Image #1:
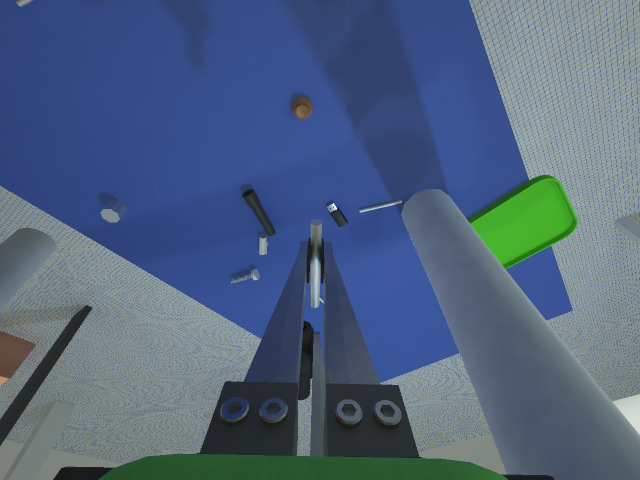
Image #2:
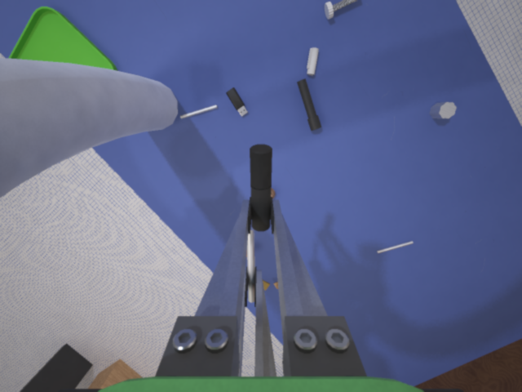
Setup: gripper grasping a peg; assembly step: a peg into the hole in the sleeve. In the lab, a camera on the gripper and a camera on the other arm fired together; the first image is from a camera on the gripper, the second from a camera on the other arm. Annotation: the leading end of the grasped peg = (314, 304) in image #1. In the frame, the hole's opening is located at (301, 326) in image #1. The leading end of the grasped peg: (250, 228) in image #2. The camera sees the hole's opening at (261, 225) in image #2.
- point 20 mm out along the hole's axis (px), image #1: (301, 298)
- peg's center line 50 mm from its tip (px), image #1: (315, 242)
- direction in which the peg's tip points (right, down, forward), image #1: [-0.02, 0.77, 0.63]
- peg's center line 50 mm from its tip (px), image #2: (251, 286)
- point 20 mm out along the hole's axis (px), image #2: (261, 247)
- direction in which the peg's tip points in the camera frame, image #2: [-0.01, -0.95, -0.30]
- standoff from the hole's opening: 10.3 mm
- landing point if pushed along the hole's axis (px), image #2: (249, 217)
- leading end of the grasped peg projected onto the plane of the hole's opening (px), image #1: (314, 317)
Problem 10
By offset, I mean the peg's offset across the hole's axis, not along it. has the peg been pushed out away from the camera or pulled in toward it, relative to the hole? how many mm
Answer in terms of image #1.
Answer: pushed out away from the camera, 8.4 mm
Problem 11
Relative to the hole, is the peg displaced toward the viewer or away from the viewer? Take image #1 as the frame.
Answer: Away from the viewer
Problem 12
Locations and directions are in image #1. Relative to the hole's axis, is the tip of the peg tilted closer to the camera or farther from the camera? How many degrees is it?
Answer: farther, 16.3 degrees
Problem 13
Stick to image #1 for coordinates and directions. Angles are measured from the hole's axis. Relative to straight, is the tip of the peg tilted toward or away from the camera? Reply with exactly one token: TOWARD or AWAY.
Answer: AWAY
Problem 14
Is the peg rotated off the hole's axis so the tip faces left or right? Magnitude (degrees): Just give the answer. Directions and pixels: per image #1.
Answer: right, 0.8 degrees
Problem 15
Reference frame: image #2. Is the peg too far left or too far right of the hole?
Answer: left
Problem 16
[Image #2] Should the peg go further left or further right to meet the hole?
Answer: right
